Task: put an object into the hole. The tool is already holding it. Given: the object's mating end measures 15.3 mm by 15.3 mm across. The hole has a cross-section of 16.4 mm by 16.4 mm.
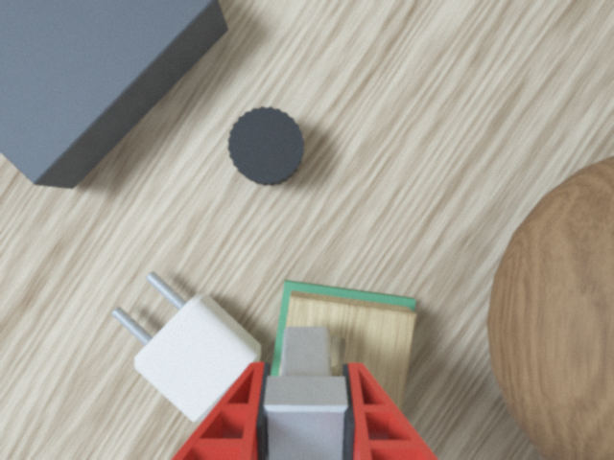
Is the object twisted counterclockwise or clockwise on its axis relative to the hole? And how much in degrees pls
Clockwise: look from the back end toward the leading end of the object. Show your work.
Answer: Across its leading end, its midline runs from (285,344) to (327,344)
Matched to the hole, that would run from (285,341) to (326,347)
So it's rolled about 8° counterclockwise
Answer: counterclockwise, 8 deg
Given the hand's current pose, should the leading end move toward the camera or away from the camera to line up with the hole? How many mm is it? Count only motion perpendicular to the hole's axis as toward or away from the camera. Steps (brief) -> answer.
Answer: Leading end at (306,344), hole at (321,356)
Gap along the axis ≈ 11.1 mm
Pushed straight in, it lands at (305,336)
Its miss has a component of 21.9 px toward the camera
Scale that way ≈ 2.71 px/mm
Offset = 21.9 / 2.71 = 8.1 mm
Answer: away, 8.1 mm
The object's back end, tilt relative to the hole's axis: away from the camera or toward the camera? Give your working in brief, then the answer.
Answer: If it were straight, the object would be seen about 15° from end-on
It's seen about 35° from end-on
Its back end leans 35 - 15 = 20° away from the camera, so its leading end points toward the camera
Answer: away
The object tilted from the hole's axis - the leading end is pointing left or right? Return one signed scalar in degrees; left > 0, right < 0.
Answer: -4
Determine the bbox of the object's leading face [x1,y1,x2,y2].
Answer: [285, 326, 327, 361]
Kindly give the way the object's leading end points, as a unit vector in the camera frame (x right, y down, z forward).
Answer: [0.00, -0.37, 0.93]
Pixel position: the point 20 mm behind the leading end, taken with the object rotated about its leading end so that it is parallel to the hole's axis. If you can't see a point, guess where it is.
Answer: (308,362)
